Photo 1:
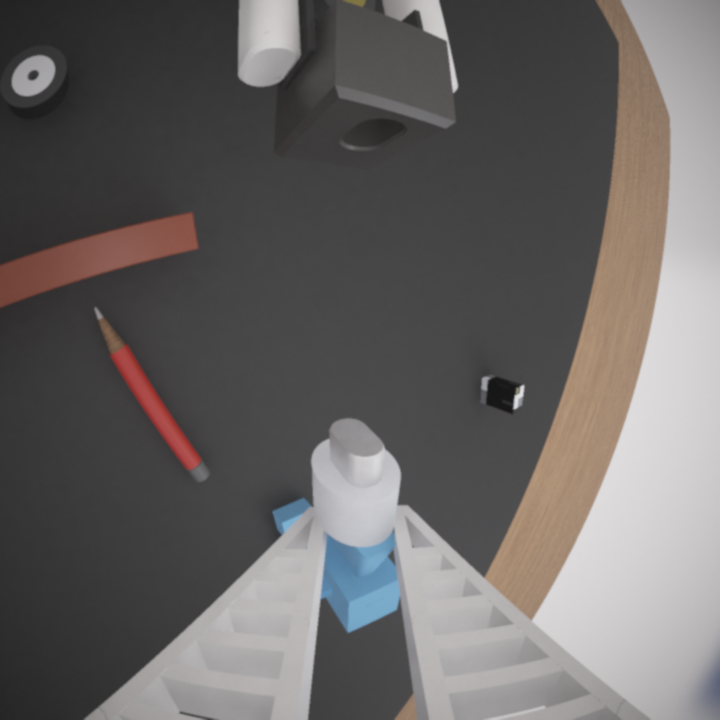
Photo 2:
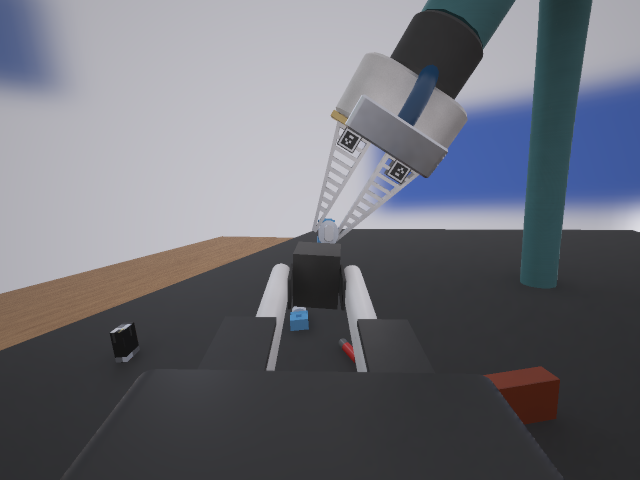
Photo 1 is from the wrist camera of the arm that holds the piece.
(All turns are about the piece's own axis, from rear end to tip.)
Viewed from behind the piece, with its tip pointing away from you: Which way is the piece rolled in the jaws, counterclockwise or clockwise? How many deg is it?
Clockwise, 29 degrees

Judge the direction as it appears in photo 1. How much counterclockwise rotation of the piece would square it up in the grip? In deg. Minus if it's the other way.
-29

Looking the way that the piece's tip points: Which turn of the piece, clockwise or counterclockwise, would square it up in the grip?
Counterclockwise
